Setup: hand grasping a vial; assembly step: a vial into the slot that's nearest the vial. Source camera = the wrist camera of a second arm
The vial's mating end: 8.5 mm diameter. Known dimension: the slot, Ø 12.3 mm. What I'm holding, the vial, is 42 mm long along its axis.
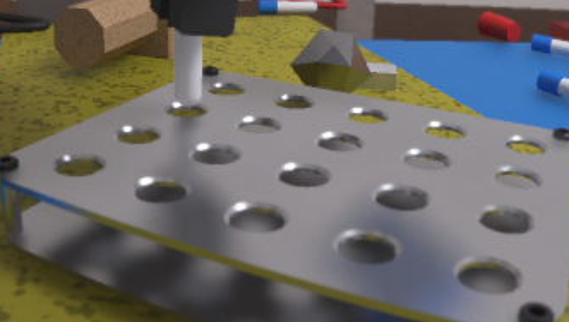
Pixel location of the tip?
[187, 106]
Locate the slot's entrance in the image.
[186, 109]
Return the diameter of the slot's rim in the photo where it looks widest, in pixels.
39 px
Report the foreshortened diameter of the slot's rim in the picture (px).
13 px
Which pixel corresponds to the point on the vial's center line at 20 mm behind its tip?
[188, 43]
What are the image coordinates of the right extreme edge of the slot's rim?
[206, 109]
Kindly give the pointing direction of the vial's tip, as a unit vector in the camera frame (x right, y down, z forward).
[-0.03, 0.96, 0.28]
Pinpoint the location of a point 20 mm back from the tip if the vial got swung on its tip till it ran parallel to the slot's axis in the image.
[188, 43]
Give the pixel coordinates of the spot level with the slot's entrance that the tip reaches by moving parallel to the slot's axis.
[187, 110]
